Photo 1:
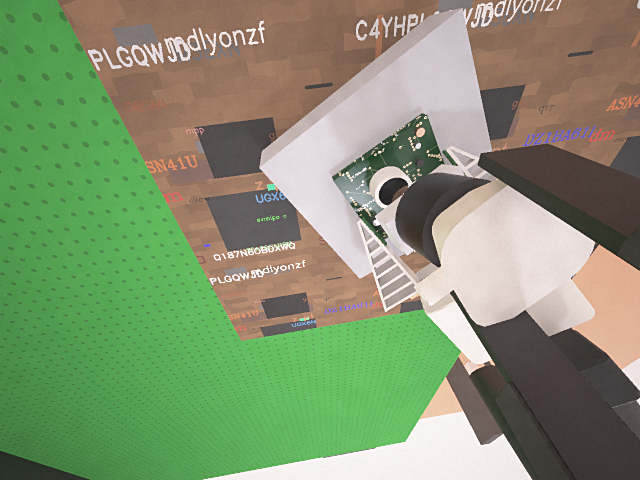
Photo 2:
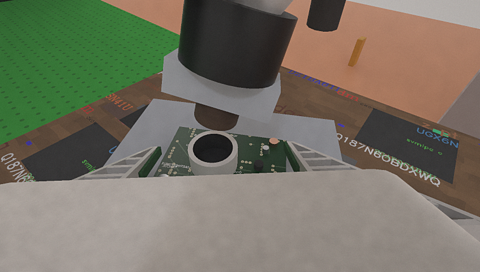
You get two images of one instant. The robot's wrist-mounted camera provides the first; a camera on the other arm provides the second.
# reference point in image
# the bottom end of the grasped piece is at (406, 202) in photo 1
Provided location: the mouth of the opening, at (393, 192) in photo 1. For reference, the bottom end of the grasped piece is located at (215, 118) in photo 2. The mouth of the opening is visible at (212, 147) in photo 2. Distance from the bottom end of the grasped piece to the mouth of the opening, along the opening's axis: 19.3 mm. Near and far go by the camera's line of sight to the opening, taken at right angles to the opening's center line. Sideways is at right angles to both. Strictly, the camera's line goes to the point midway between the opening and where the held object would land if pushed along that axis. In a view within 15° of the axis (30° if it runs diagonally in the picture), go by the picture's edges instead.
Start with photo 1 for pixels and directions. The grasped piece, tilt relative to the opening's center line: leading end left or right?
Left

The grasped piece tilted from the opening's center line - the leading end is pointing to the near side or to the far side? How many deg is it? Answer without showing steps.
Far side, 9°

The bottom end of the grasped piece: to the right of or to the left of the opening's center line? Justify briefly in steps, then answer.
Leading end at (406, 202), opening at (393, 192)
Gap along the axis ≈ 19.3 mm
Pushed straight in, it lands at (395, 188)
Its miss has a component of 3.2 px right
Scale that way ≈ 1.51 px/mm
Offset = 3.2 / 1.51 = 2.1 mm
Final answer: Right
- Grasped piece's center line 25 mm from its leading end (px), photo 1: (429, 212)
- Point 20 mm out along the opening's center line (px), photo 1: (405, 206)
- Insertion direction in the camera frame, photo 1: [-0.13, -0.60, 0.79]
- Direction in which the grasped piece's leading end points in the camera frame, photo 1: [-0.19, -0.36, 0.92]
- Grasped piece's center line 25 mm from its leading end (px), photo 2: (226, 70)
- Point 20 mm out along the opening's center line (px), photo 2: (210, 119)
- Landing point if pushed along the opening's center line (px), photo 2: (217, 145)

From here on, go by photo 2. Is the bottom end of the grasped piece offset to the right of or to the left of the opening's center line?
Right

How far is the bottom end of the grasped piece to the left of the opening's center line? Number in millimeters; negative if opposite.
-2.2
